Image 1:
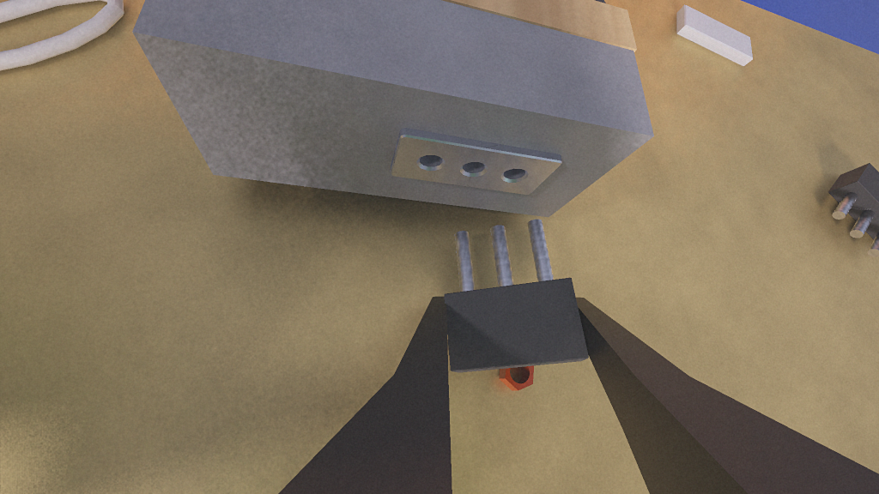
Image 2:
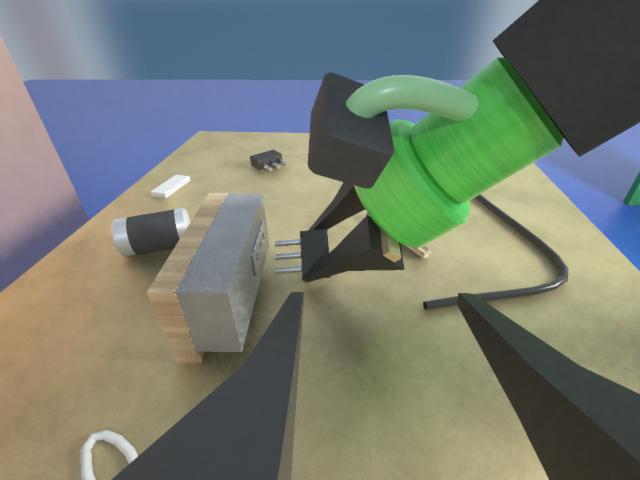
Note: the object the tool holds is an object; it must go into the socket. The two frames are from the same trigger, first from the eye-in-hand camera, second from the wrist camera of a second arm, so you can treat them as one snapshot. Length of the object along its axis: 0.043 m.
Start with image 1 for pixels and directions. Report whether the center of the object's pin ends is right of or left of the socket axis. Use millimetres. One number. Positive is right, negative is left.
6
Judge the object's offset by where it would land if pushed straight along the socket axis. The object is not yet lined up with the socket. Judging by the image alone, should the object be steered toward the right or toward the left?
Toward the left
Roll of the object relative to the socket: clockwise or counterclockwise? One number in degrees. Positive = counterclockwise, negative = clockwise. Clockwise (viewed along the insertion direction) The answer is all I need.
27
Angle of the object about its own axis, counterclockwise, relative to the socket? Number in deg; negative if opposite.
27
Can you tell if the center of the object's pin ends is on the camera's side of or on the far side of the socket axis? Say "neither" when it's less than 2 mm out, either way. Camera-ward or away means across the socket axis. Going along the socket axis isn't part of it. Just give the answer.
Far side
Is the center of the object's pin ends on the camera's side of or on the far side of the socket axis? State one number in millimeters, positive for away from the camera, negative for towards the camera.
26
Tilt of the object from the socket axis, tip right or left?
Left
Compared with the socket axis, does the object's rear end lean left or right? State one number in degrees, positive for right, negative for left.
5
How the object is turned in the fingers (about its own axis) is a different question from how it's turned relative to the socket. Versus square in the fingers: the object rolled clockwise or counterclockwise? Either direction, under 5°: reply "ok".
Counterclockwise
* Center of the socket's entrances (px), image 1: (473, 169)
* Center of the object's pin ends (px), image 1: (497, 228)
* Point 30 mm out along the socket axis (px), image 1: (477, 276)
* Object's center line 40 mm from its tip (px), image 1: (516, 354)
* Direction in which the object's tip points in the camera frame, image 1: [-0.08, -0.92, 0.37]
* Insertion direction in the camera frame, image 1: [0.01, -0.93, 0.36]
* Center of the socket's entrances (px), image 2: (260, 246)
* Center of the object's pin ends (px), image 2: (275, 257)
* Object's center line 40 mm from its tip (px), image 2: (325, 253)
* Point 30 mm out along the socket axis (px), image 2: (301, 247)
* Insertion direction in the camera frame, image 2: [-1.00, 0.00, 0.04]
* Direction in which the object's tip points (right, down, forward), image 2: [-1.00, 0.07, -0.01]
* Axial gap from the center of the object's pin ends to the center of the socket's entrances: 6 mm
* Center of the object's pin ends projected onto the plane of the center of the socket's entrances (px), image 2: (267, 257)
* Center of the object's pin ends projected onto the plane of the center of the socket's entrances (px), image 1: (496, 210)
